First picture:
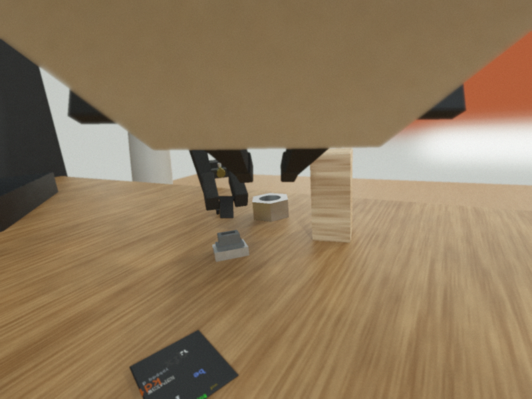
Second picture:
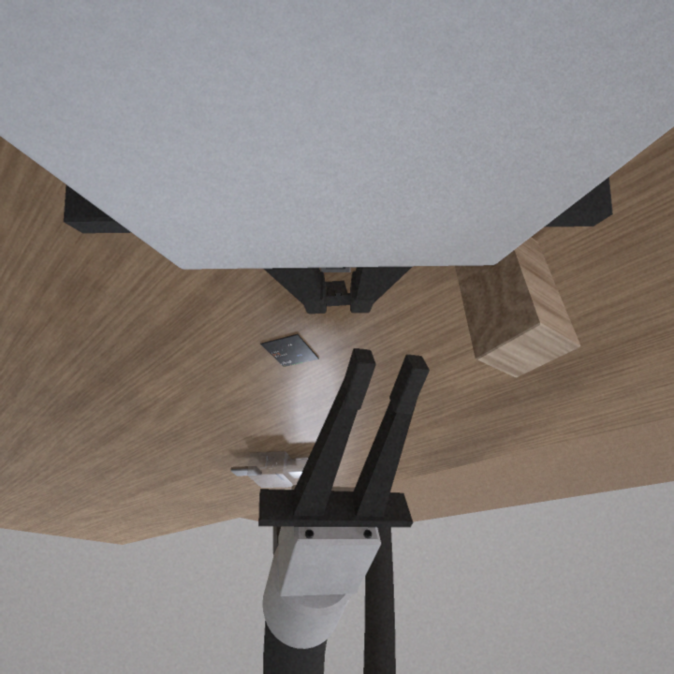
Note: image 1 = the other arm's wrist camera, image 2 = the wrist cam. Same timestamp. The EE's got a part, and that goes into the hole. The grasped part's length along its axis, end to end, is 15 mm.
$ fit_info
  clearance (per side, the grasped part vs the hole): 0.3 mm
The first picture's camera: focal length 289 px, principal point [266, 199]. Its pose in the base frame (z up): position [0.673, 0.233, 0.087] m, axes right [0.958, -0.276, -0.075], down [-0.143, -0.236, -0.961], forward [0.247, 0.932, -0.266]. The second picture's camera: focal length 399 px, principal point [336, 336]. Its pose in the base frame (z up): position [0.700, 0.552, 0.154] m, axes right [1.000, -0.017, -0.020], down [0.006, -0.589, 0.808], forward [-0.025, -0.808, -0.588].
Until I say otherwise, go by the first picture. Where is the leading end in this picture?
[226, 218]

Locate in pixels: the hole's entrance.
[228, 232]

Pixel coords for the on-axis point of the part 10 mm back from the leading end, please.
[226, 203]

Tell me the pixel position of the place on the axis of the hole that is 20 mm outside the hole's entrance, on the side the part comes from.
[224, 204]

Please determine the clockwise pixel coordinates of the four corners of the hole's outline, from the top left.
[220, 233], [234, 230], [235, 232], [221, 235]

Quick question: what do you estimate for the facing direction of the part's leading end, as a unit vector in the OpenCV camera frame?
[0.03, 1.00, -0.09]

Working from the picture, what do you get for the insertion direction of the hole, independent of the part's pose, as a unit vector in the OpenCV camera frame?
[0.10, 0.98, 0.19]

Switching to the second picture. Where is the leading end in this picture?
[334, 285]

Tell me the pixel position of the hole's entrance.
[335, 264]

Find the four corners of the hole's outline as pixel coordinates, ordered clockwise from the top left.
[325, 260], [345, 260], [345, 269], [325, 269]

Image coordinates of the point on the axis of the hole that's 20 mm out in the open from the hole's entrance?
[334, 293]

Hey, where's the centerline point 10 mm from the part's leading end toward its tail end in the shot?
[337, 295]

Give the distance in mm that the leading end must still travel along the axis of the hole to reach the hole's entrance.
11.0 mm

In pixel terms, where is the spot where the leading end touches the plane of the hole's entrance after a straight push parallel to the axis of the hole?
[335, 269]

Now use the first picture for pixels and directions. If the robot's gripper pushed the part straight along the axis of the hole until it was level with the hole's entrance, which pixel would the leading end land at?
[228, 234]

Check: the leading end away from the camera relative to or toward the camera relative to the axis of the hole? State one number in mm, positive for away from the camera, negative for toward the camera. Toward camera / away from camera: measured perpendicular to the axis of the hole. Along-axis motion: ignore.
-2.8

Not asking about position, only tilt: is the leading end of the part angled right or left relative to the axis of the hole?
Left

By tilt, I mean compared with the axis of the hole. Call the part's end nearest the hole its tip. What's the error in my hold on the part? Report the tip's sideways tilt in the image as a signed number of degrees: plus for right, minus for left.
-6°

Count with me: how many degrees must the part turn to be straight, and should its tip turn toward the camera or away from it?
15 degrees, away from the camera.

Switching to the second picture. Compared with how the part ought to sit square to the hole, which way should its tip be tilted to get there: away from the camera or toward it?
Toward it

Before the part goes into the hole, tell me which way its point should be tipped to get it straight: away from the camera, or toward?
Toward
